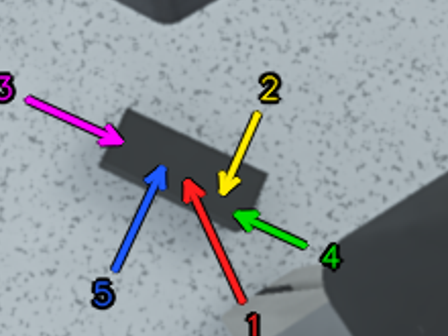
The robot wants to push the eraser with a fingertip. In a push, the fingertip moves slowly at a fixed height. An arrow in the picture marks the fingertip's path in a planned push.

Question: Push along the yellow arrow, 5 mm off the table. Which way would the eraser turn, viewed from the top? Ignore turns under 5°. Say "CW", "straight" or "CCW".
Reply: CW
